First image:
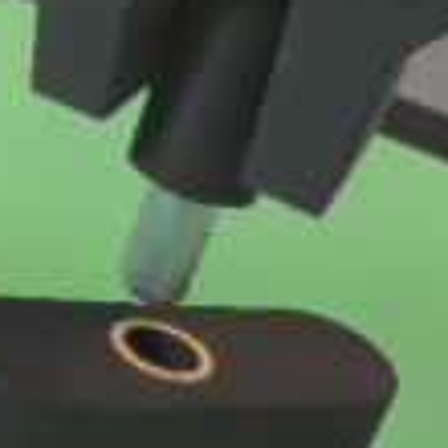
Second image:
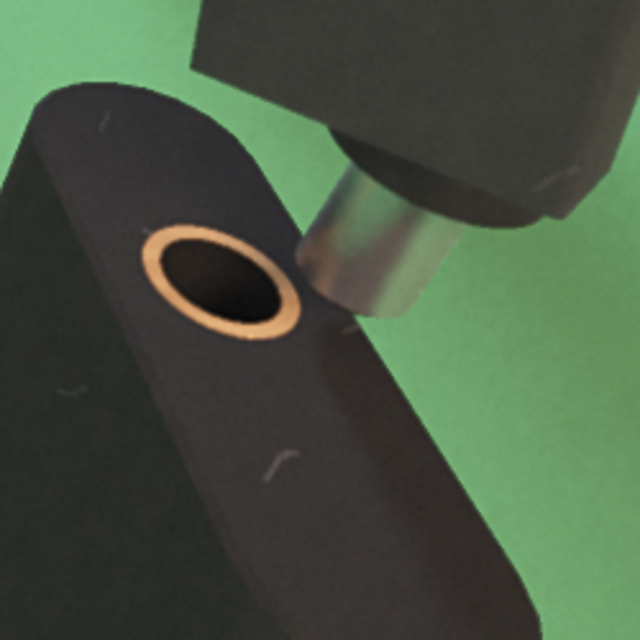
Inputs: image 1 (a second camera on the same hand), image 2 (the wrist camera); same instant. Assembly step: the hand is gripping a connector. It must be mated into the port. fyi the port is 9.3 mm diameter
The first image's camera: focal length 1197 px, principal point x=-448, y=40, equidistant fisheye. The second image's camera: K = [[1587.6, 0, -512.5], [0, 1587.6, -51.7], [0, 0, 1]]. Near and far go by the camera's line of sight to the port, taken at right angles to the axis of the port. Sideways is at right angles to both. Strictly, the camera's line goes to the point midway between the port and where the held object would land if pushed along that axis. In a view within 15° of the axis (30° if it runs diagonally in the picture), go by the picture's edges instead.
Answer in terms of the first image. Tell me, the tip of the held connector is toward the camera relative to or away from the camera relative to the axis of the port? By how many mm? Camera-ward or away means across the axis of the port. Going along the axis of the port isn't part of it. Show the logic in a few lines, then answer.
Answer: The first image: tip at x=148, y=291, port at x=162, y=349
The second image: tip at x=346, y=287, port at x=220, y=280
Let g be the gap along the axis, d the offset away from the first image's camera, and s the offset to the right in the first image
s ≈ -3.9 mm
In the first image it looks 5.2 mm out along the axis: 0.9 g + 0.44 d + 0.01 s = 5.2
In the second image it looks 7.8 mm across the axis (right is positive): 1.0 d = 7.8
Solving: g = 2.0 mm, d = 7.8 mm
Final answer: away, 7.8 mm
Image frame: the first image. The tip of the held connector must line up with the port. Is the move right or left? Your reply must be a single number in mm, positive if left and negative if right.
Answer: -3.9
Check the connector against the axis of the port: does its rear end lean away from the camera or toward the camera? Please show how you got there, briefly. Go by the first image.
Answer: If it were straight, the connector would be seen about 66° from end-on
It's seen about 68° from end-on
Its rear end leans 68 - 66 = 2° away from the camera, so its tip points toward the camera
Final answer: away
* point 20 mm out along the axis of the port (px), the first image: x=229, y=177
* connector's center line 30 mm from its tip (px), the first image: x=239, y=34
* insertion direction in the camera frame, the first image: [-0.14, 0.93, 0.33]
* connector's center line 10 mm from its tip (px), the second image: x=408, y=192
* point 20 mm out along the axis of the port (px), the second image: x=327, y=79
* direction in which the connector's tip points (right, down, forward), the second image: [-0.14, 0.81, 0.57]
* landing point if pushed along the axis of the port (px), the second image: x=334, y=306
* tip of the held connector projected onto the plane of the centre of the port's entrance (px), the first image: x=141, y=307
